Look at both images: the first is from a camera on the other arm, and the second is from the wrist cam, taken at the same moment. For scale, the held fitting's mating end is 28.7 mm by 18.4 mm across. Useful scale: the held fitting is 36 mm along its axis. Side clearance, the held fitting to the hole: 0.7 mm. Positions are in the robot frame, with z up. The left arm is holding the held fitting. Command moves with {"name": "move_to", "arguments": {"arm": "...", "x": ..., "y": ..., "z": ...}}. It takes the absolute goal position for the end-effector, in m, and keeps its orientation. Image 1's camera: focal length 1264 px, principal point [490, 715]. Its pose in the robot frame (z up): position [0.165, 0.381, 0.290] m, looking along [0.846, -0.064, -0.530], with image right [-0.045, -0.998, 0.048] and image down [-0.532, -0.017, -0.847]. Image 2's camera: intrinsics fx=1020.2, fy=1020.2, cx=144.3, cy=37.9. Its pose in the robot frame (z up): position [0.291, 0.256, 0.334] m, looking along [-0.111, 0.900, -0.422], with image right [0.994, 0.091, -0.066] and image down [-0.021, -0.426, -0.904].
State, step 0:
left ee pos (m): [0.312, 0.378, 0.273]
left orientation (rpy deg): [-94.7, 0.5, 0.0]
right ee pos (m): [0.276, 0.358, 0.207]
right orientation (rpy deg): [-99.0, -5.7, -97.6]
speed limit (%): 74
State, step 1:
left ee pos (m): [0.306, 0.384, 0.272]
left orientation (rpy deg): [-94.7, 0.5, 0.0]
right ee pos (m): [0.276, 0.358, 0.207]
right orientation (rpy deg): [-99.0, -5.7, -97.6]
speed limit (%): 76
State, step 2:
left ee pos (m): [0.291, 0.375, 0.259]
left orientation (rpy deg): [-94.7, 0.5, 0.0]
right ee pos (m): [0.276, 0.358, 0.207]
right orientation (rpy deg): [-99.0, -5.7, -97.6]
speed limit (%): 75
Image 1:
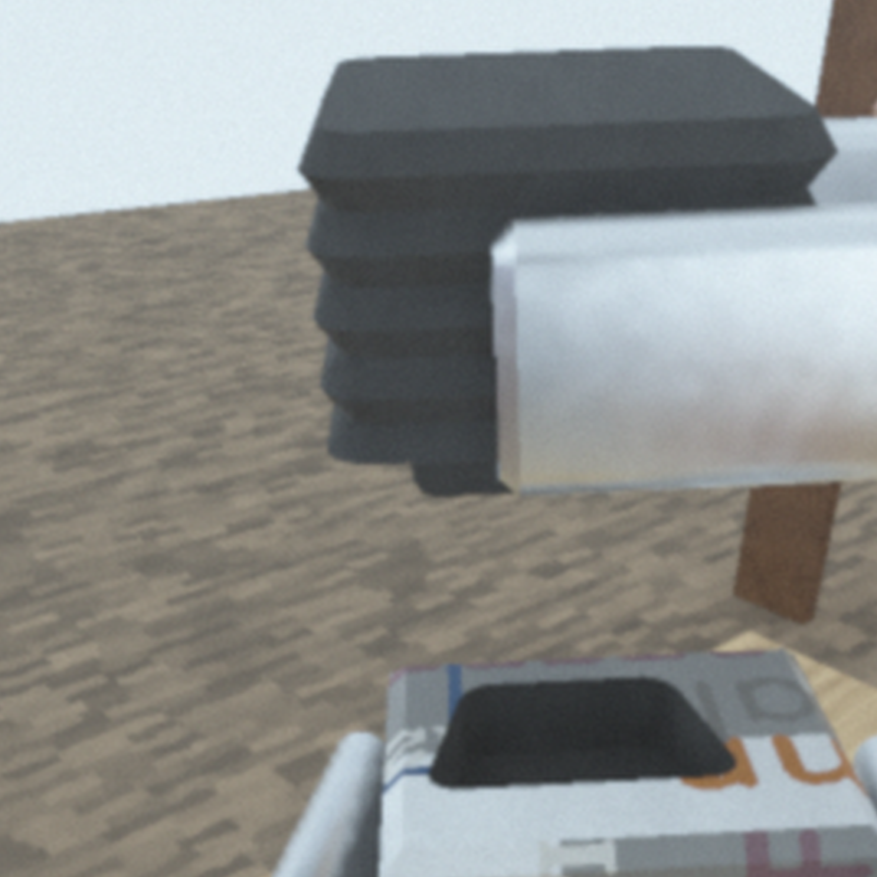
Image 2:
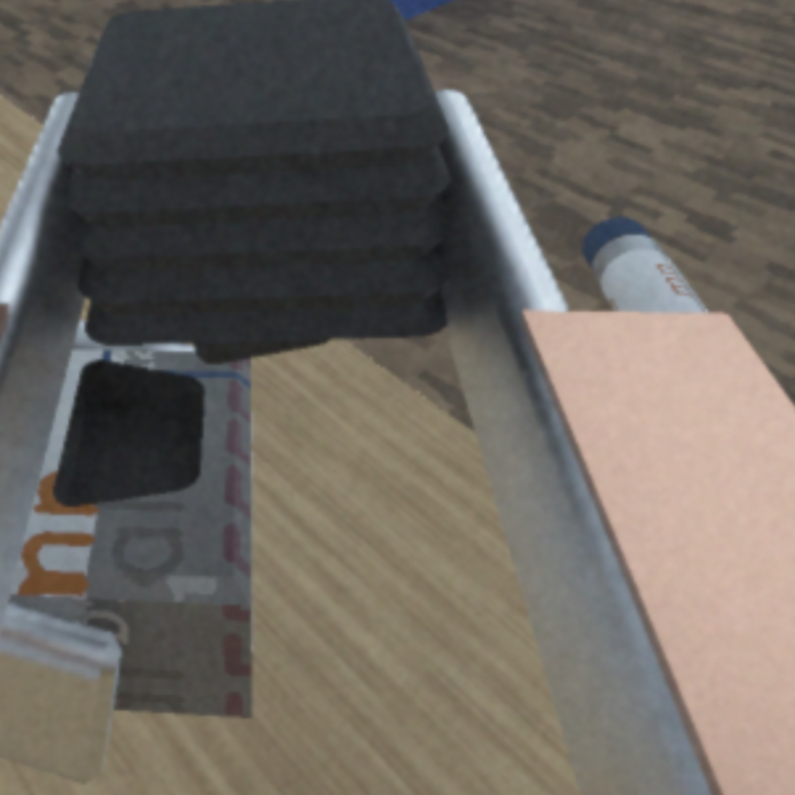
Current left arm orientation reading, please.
[-94.7, 0.5, 0.0]
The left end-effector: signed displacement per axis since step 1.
[-0.015, -0.009, -0.013]
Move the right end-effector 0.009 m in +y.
{"name": "move_to", "arguments": {"arm": "right", "x": 0.276, "y": 0.367, "z": 0.207}}
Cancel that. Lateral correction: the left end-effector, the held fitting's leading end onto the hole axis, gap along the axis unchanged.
{"name": "move_to", "arguments": {"arm": "left", "x": 0.272, "y": 0.374, "z": 0.259}}
